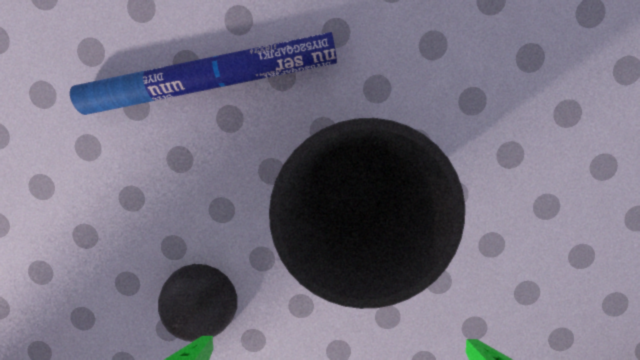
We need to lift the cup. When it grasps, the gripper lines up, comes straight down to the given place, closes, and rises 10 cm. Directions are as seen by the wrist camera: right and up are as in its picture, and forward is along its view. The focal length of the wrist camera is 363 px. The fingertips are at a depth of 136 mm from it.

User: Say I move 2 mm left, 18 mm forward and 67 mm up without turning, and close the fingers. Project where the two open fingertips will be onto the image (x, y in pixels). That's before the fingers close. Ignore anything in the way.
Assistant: [220, 168] and [443, 169]

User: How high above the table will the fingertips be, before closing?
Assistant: 54 mm

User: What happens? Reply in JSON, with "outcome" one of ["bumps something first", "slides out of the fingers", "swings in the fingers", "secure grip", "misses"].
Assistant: {"outcome": "secure grip"}

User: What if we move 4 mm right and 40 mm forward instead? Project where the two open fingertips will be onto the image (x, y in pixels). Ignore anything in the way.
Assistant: [245, 306] and [440, 307]

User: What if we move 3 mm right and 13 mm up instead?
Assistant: [221, 307] and [474, 309]

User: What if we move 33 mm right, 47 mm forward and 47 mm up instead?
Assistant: [305, 209] and [493, 210]

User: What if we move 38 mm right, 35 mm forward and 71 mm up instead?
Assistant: [314, 161] and [516, 161]

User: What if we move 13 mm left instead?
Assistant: [178, 342] and [430, 345]

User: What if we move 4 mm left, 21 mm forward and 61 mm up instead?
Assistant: [219, 180] and [438, 181]
